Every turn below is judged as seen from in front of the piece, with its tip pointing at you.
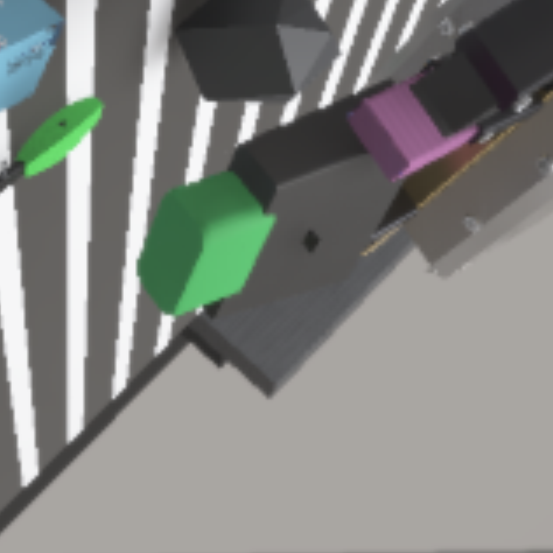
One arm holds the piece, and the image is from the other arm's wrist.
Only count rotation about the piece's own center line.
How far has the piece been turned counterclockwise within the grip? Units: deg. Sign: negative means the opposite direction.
15

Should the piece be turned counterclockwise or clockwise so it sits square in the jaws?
Clockwise

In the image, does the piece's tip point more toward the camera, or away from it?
Toward
